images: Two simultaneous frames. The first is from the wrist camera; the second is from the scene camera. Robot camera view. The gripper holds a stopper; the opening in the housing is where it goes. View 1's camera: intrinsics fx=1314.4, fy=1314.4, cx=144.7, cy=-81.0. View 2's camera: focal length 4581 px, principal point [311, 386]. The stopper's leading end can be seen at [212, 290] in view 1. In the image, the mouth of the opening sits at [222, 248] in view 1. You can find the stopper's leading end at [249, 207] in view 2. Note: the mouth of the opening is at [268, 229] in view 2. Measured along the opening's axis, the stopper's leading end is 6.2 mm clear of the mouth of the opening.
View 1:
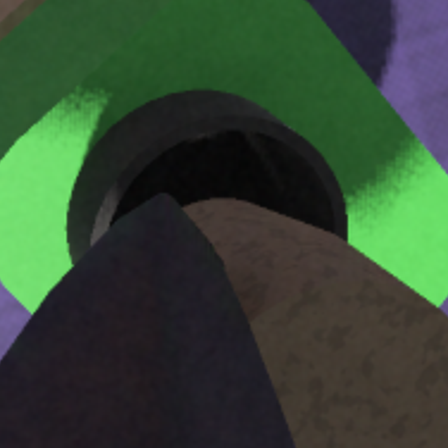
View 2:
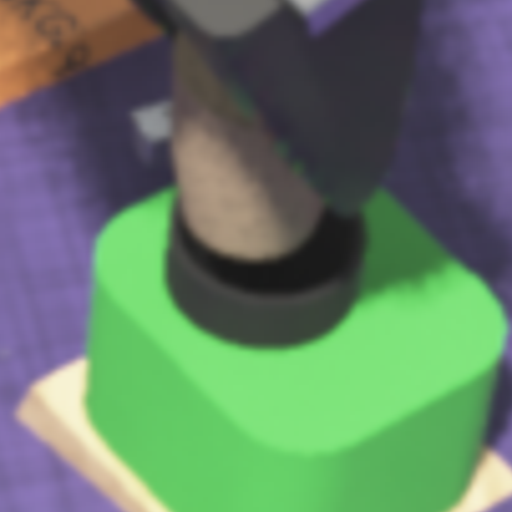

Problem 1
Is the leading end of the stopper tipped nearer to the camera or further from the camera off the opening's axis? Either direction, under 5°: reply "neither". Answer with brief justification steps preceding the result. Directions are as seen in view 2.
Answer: If it were straight, the stopper would be seen about 43° from end-on
It's seen about 43° from end-on
Its back end leans 43 - 43 = 0°
Answer: neither
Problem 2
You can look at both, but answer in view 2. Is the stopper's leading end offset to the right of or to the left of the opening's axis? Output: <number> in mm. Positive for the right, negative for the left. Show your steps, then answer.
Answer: Leading end at [249, 207], opening at [268, 229]
Gap along the axis ≈ 6.2 mm
Pushed straight in, it lands at [246, 235]
Its miss has a component of 20.9 px to the left
Scale that way ≈ 6.7 px/mm
Offset = 20.9 / 6.7 = 3.1 mm
Answer: -3.1
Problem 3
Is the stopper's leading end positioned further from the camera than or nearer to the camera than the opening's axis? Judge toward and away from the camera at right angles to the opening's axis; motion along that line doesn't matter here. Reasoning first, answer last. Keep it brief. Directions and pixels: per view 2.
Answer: View 2: leading end at [249, 207], opening at [268, 229]
View 1: leading end at [212, 290], opening at [222, 248]
Let g be the gap along the axis, d the offset away from view 2's camera, and s the offset to the right in view 2
s ≈ -3.1 mm
In view 2 it looks 2.8 mm out along the axis: 0.68 g + 0.73 d = 2.8
In view 1 it looks 2.4 mm out along the axis: 0.49 g - 0.62 d + 0.61 s = 2.4
Solving: g = 6.2 mm, d = -2.0 mm
Answer: nearer
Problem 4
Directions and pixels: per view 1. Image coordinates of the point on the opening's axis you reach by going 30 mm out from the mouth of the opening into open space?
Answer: [336, 375]
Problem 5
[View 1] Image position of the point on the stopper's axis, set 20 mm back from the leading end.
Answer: [285, 379]
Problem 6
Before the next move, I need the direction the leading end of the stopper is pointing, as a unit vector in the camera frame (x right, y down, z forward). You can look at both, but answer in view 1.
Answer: [-0.28, -0.14, 0.95]
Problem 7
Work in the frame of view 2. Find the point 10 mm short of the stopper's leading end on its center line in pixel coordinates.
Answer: [256, 161]
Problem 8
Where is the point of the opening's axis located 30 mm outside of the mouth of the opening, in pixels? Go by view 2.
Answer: [288, 89]
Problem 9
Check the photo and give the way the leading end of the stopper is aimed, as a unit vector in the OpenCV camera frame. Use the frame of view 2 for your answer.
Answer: [-0.10, 0.65, 0.75]
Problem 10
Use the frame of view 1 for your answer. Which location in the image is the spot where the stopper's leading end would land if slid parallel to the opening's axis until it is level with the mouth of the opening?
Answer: [194, 267]
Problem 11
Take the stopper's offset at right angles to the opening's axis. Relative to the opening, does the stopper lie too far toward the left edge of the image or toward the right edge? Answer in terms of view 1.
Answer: It lies too far toward the left edge.
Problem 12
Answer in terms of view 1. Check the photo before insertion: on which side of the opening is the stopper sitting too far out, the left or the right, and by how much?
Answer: The left, 3.3 mm
